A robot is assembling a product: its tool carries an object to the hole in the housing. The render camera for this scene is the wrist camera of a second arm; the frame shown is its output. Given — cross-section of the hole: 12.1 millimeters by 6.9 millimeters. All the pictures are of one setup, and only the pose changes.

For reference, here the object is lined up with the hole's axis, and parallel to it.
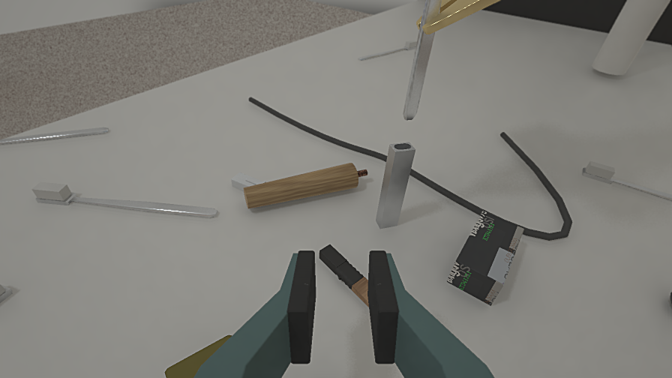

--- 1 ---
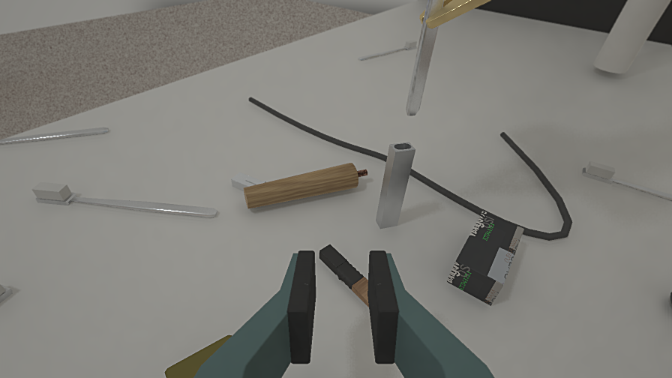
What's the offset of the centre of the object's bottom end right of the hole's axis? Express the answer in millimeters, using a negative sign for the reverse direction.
1.1

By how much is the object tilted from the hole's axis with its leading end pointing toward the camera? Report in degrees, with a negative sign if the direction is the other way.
0
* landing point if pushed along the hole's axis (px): [404, 146]
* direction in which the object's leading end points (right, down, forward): [-0.06, 0.78, 0.63]

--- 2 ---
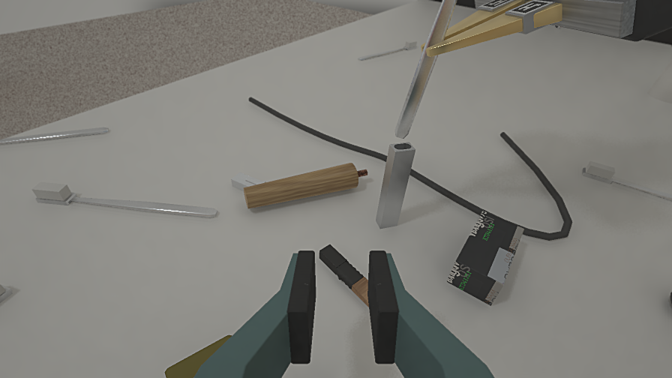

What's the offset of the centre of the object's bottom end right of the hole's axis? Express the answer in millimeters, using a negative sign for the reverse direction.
-3.2

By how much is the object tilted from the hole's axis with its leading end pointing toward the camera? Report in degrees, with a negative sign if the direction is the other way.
11
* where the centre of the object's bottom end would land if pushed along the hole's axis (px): [397, 147]
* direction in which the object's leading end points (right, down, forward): [-0.25, 0.84, 0.49]

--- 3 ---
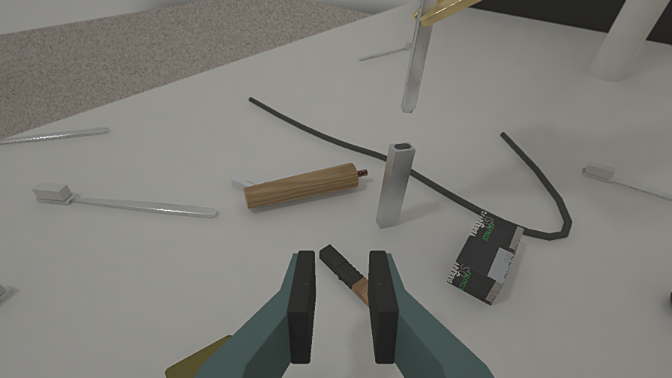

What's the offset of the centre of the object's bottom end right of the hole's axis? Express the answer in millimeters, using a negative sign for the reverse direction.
-1.7

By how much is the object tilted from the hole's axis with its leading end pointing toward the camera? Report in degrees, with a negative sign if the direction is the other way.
-2
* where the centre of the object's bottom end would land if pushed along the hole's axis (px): [400, 145]
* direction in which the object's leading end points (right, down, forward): [-0.04, 0.76, 0.65]
